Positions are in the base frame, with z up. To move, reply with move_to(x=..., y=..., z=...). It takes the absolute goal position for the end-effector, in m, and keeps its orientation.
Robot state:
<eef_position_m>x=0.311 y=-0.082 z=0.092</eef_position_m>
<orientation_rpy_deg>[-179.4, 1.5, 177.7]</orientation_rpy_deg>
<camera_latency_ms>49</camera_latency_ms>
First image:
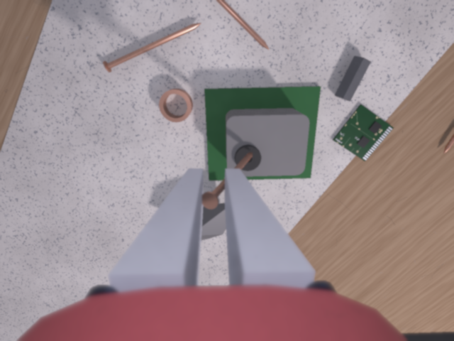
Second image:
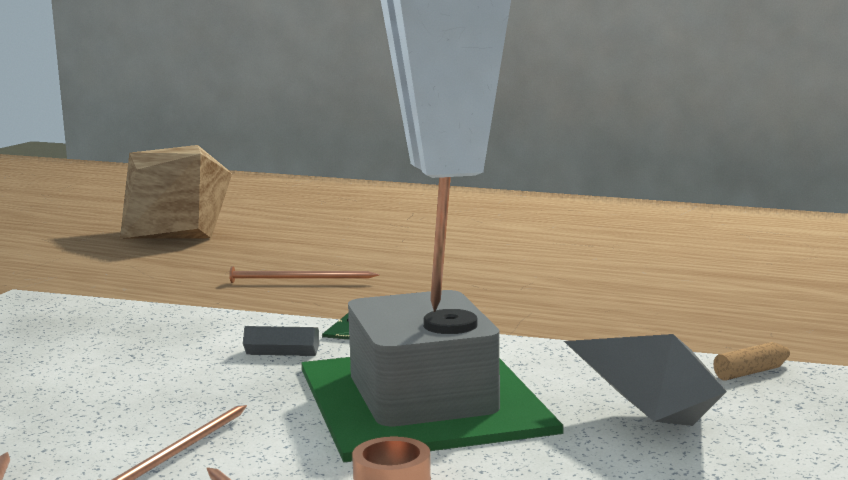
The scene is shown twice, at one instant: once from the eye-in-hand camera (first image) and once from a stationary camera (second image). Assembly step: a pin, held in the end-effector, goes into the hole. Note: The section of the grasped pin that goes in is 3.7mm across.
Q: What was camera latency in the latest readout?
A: 49 ms
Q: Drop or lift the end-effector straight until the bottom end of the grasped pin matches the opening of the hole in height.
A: move_to(x=0.311, y=-0.082, z=0.090)
